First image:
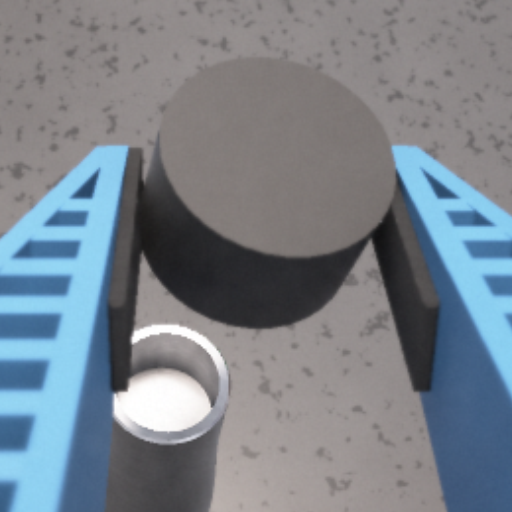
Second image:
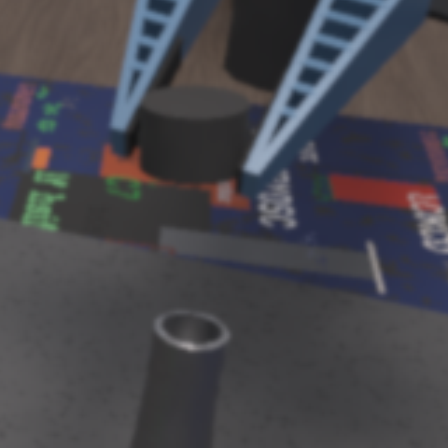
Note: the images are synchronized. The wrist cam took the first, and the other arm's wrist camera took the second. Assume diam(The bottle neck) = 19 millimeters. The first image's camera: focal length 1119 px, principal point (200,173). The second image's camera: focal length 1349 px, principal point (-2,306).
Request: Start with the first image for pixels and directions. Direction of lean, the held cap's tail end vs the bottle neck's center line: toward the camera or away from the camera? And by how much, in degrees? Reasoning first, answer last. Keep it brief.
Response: Bottom at (245,231)
10 mm back along its center line: (265,183)
If it were straight, that would be at (256,182)
The difference has a component of 1.5 px away from the camera
At about 7.57 px/mm, that's 1.5 / 7.57 = 0.2 mm
Its tail end leans asin(0.2 / 10) = 1° that way, so its bottom points toward the camera
So: Away, 1°
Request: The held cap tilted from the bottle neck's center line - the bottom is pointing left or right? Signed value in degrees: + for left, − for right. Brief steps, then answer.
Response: Bottom at (245,231)
10 mm back along its center line: (265,183)
If it were straight, that would be at (256,182)
The difference has a component of 9.6 px right
At about 9.23 px/mm, that's 9.6 / 9.23 = 1.0 mm
Its tail end leans asin(1.0 / 10) = 6° that way, so its bottom points left
So: 6
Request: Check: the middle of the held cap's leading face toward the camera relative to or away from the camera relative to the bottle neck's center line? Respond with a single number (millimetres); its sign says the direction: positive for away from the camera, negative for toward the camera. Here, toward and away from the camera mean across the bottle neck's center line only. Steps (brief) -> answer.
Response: The first image: bottom at (245,231), bottle neck at (167,380)
The second image: bottom at (191,166), bottle neck at (191,328)
Let g be the gap along the axis, d the offset away from the first image's camera, and s the offset to the right in the first image
s ≈ 6.4 mm
In the first image it looks 18.2 mm out along the axis: 0.41 g + 0.91 d - 0.04 s = 18.2
In the second image it looks 38.0 mm out along the axis: 0.88 g - 0.44 d + 0.18 s = 38.0
Solving: g = 42.5 mm, d = 1.2 mm
So: 1.2
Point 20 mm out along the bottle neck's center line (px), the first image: (176,318)
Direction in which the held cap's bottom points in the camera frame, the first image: [-0.19, 0.56, 0.81]
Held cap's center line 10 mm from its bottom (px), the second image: (193,126)
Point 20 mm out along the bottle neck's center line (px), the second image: (203,257)
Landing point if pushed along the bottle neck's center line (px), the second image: (167,322)
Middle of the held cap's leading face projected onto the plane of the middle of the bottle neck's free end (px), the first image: (210,381)
